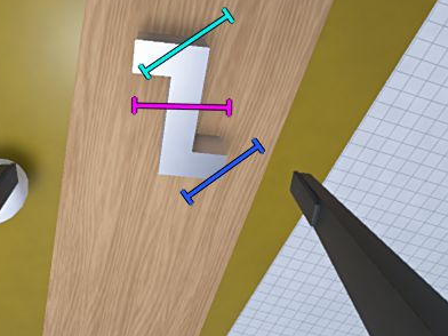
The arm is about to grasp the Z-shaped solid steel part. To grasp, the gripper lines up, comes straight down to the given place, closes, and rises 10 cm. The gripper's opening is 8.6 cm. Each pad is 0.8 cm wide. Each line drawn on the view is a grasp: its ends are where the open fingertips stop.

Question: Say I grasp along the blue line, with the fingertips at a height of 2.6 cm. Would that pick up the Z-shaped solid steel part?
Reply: No
